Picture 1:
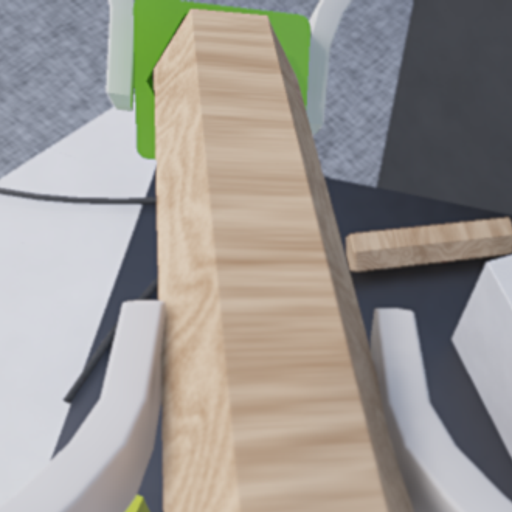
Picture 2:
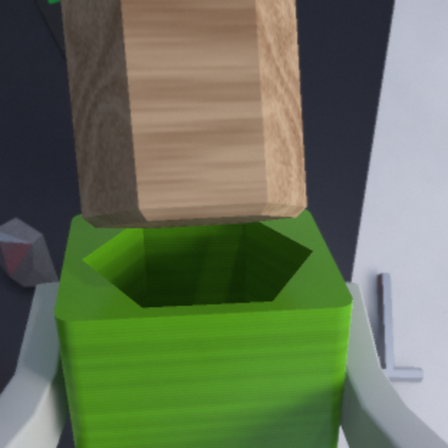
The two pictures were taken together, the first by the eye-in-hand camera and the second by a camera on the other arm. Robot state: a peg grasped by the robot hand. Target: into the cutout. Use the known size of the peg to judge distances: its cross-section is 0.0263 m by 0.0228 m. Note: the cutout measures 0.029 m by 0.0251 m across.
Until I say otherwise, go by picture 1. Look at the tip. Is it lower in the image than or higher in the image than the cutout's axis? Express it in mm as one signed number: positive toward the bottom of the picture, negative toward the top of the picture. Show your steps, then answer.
Tip at (227, 71), cutout at (223, 87)
Gap along the axis ≈ 5.8 mm
Pushed straight in, it lands at (225, 70)
Its miss has a component of 17.1 px toward the top of the picture
Scale that way ≈ 5.48 px/mm
Offset = 17.1 / 5.48 = 3.1 mm
Final answer: -3.1

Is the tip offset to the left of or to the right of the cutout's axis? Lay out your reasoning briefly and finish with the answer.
Tip at (227, 71), cutout at (223, 87)
Gap along the axis ≈ 5.8 mm
Pushed straight in, it lands at (225, 70)
Its miss has a component of 3.2 px right
Scale that way ≈ 5.2 px/mm
Offset = 3.2 / 5.2 = 0.6 mm
Final answer: Right

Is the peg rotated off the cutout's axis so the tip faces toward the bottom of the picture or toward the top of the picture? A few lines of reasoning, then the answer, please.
Tip at (227, 71)
50 mm back along its center line: (251, 235)
If it were straight, that would be at (251, 76)
The difference has a component of 163.4 px toward the bottom of the picture
At about 7.48 px/mm, that's 163.4 / 7.48 = 21.8 mm
Its back end leans asin(21.8 / 50) = 26° that way, so its tip points toward the top of the picture
Final answer: Up

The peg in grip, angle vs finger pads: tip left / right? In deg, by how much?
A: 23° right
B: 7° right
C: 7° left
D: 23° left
C

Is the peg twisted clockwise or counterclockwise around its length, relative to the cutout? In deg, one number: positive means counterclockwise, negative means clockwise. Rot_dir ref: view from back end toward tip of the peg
+1

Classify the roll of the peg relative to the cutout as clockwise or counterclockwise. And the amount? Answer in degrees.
Counterclockwise, 1°

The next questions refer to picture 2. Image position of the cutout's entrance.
(200, 255)

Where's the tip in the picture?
(198, 222)

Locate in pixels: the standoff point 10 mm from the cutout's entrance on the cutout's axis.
(198, 178)

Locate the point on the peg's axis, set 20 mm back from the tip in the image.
(184, 45)

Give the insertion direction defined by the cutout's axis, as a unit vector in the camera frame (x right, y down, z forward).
[-0.04, 0.84, 0.54]

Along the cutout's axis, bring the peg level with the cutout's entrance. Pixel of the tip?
(199, 266)

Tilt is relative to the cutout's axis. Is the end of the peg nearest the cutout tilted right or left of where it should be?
right
